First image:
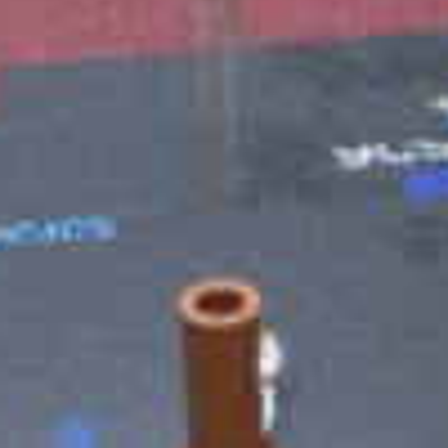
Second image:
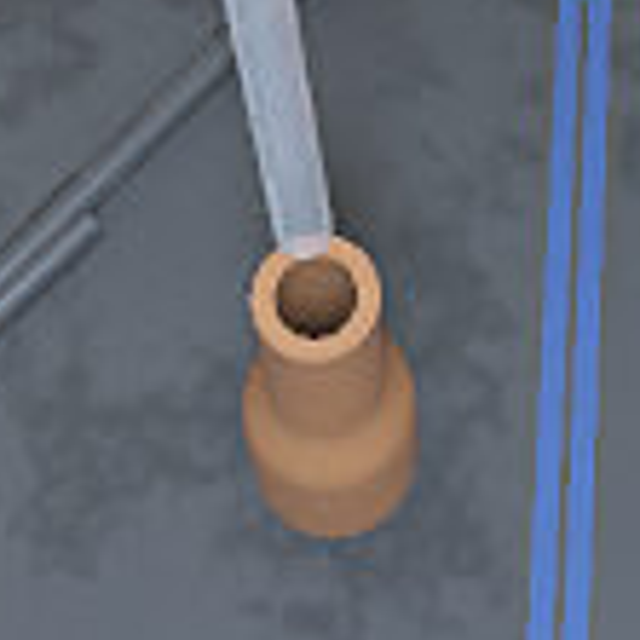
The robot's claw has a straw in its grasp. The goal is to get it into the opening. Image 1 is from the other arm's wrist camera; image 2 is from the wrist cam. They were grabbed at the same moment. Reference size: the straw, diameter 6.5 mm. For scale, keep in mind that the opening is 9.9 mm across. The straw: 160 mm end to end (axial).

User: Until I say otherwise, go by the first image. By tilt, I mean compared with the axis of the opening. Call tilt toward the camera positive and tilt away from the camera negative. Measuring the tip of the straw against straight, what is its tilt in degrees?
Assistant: -3°

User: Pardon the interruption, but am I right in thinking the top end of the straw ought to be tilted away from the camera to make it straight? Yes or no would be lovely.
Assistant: Yes

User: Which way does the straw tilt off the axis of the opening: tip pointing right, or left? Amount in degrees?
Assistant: 2° left

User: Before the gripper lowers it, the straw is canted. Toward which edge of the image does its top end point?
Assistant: Right

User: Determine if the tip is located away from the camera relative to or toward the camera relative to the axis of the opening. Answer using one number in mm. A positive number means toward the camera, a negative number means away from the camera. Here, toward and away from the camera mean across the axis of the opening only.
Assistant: -0.5

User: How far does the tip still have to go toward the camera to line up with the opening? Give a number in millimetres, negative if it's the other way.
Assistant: 0.5
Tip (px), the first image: [215, 192]
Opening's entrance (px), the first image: [219, 302]
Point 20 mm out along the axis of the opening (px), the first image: [215, 210]
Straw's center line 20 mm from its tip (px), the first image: [215, 95]
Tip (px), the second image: [303, 230]
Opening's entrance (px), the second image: [315, 296]
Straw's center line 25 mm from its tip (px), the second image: [285, 133]
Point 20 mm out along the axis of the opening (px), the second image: [308, 237]
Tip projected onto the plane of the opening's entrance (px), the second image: [312, 300]
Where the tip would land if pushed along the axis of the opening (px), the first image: [221, 300]

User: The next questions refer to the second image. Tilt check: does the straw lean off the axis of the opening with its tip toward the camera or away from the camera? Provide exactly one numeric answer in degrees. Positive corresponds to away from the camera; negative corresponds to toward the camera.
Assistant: -3

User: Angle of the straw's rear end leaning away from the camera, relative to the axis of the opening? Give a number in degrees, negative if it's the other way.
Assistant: 3
